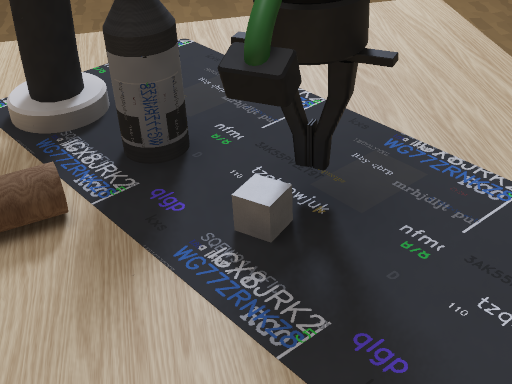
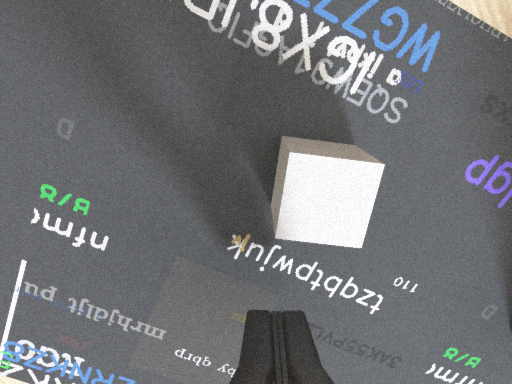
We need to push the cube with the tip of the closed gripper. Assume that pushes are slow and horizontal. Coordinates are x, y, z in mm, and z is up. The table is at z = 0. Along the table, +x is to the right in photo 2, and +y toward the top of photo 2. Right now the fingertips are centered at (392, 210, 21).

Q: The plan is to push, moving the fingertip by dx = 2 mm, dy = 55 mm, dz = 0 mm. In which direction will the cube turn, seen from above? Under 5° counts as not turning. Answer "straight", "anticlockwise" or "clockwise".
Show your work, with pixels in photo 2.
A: The push goes from (275, 320) to (285, 192).
In photo 2, it goes mostly up.
The center of mass is at (318, 187). Projected to the push's height, it's at (322, 194).
The push's line passes left of the center of mass.
Pushing up, left of the center of mass, turns it clockwise.
Answer: clockwise

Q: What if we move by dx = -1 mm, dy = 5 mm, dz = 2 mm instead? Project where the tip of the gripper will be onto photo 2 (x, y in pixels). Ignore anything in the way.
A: (274, 313)

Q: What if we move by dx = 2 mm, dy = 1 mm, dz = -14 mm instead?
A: (278, 296)

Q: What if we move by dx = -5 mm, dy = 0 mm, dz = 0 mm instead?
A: (262, 320)
